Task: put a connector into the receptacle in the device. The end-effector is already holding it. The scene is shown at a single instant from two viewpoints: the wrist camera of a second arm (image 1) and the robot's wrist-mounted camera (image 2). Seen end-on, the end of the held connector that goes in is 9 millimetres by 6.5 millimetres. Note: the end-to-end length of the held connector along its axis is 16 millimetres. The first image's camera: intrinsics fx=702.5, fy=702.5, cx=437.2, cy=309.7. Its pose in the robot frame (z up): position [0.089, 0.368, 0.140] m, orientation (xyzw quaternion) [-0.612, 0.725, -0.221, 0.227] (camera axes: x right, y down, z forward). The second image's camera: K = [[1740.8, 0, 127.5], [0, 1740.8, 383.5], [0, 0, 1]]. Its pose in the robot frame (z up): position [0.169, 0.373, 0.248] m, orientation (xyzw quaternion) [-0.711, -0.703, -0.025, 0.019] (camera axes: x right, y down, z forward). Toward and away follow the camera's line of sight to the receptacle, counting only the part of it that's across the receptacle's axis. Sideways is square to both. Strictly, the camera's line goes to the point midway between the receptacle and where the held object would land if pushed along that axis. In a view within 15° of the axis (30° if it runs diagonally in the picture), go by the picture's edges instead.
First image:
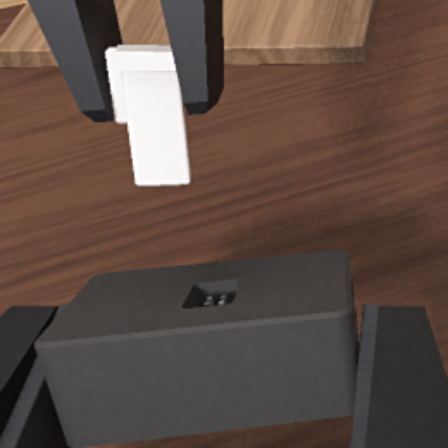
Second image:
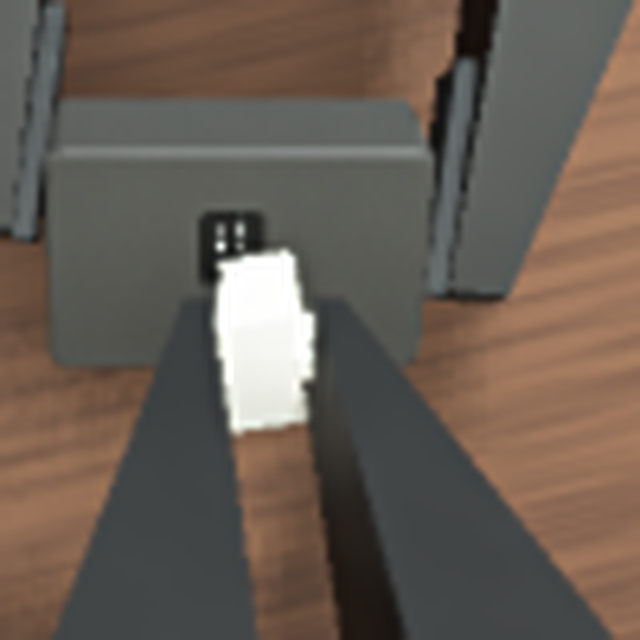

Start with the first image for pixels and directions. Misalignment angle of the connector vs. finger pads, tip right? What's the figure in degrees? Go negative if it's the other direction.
-6
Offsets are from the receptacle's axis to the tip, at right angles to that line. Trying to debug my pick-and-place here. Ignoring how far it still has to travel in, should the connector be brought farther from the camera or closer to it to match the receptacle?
Farther
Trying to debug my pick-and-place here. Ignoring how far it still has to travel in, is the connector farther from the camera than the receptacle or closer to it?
Closer
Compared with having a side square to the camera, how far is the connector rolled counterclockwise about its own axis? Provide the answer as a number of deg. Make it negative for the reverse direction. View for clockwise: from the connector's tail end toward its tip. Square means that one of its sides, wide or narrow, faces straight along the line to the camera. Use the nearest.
0
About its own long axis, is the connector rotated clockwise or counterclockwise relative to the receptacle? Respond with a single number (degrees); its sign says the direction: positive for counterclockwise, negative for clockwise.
13
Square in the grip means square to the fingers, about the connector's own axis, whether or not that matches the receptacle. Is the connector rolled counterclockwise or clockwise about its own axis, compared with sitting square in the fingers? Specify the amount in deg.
counterclockwise, 13 degrees
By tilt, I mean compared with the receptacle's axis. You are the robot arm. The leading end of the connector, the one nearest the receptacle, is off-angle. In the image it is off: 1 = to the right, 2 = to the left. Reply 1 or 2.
2
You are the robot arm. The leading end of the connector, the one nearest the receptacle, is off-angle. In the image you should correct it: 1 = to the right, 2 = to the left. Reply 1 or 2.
1
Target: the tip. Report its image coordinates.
x=163, y=177
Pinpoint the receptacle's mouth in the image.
x=212, y=293
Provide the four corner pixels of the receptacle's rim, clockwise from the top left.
x=193, y=283, x=241, y=278, x=232, y=303, x=180, y=309
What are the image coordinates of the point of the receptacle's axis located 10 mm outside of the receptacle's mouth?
x=198, y=227
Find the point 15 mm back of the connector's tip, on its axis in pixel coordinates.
x=149, y=54
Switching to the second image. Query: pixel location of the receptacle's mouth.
x=231, y=253
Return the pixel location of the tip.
x=265, y=299
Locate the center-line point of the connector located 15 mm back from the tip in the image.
x=259, y=371
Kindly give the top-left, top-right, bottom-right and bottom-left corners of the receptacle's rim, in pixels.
x=199, y=212, x=266, y=212, x=262, y=293, x=197, y=293
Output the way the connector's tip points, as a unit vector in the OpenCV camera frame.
[0.10, -0.48, 0.87]
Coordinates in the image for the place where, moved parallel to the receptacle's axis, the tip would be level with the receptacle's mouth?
x=253, y=224
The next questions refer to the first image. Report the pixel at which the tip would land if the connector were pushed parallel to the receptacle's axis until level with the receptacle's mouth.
x=192, y=304
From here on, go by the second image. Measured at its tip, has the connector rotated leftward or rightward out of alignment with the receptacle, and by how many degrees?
Rightward, 6°
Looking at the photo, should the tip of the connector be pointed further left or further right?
It should be pointed further left.
